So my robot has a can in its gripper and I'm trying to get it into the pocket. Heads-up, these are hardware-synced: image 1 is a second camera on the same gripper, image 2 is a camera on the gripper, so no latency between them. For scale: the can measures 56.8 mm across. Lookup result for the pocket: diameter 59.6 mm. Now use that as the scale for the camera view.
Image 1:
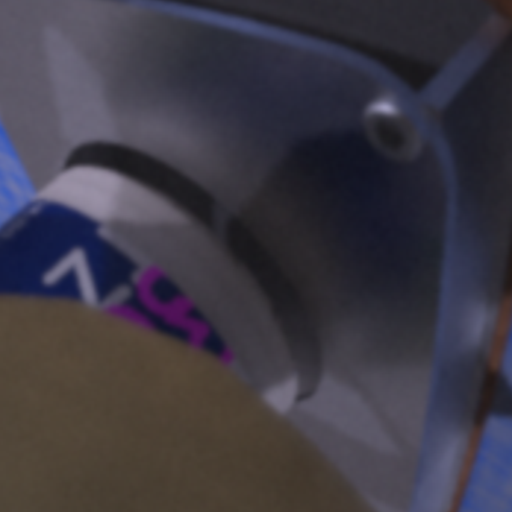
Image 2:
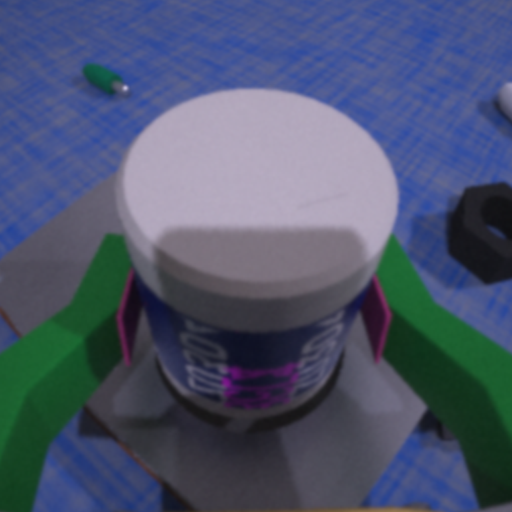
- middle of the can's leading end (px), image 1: [176, 289]
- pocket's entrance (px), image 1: [184, 280]
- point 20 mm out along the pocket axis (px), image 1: [104, 357]
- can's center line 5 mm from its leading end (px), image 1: [157, 308]
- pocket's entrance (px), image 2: [249, 340]
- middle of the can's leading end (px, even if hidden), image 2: [247, 332]
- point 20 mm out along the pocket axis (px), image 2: [251, 309]
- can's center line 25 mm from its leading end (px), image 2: [250, 290]
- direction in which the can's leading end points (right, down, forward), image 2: [-0.01, 0.66, 0.75]
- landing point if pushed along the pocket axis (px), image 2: [247, 334]
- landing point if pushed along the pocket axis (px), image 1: [182, 284]
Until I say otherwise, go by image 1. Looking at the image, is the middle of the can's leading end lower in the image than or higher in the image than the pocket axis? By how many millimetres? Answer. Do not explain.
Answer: 0.3 mm lower
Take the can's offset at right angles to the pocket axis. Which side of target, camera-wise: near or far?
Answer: Far.
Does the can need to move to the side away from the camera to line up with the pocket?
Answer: No
